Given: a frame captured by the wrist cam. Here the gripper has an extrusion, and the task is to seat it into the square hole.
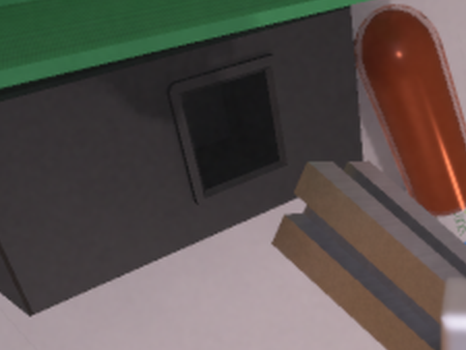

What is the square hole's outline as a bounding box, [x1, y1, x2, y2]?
[185, 71, 283, 192]
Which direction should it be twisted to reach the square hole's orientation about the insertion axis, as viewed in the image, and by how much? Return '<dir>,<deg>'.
counterclockwise,22
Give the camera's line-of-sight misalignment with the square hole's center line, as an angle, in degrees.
39 degrees
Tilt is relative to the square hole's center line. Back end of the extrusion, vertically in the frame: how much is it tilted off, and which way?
14°, down
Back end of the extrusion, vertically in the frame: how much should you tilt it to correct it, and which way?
14°, up
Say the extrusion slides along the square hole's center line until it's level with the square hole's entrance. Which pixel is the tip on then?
(244, 162)
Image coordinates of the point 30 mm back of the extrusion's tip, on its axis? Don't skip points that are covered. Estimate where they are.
(421, 290)
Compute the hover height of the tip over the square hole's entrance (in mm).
26.1 mm
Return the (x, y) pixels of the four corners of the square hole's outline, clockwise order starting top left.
(185, 97), (268, 71), (283, 162), (208, 192)
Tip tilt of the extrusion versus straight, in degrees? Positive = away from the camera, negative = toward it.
-13°
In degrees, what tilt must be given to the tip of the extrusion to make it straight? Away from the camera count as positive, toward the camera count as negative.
+13°
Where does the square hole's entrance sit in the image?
(238, 132)
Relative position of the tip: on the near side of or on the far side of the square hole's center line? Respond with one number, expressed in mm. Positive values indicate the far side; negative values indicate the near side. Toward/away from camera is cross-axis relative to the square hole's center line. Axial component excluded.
+4.5
